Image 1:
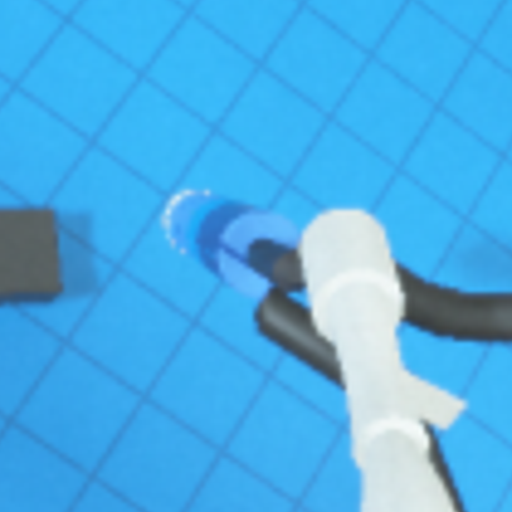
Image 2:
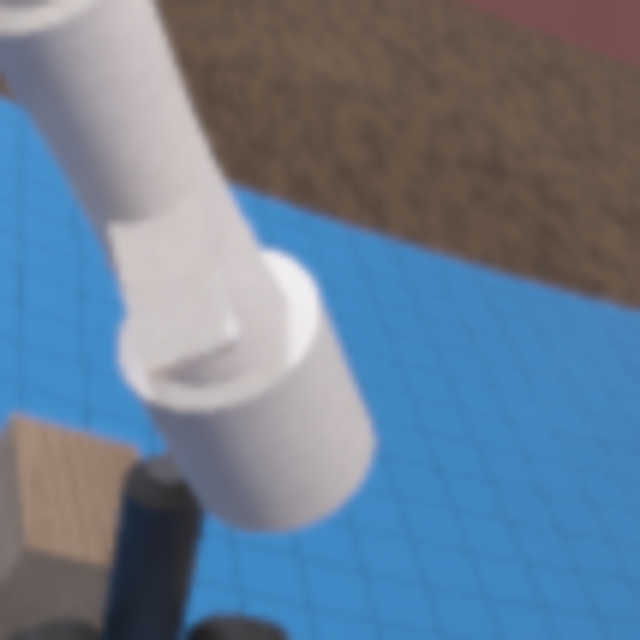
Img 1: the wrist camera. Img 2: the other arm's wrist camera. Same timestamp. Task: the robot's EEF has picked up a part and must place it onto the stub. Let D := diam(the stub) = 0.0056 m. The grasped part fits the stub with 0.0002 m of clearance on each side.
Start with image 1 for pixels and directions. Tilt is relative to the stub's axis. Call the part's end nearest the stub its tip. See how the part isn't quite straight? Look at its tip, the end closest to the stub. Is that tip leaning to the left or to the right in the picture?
Right
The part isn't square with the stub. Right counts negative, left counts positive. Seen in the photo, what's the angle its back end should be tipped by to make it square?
-2°
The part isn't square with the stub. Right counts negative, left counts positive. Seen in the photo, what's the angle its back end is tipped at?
2°
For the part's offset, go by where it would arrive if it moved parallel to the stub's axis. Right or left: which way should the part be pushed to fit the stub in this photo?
It should be pushed to the left.
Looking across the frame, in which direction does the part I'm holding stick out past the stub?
To the right.
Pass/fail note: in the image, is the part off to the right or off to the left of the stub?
Off to the right
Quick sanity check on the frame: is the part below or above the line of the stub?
Above
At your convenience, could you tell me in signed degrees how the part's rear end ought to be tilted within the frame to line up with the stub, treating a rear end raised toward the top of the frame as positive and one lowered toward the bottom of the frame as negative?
+27°
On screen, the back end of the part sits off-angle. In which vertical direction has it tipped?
Down
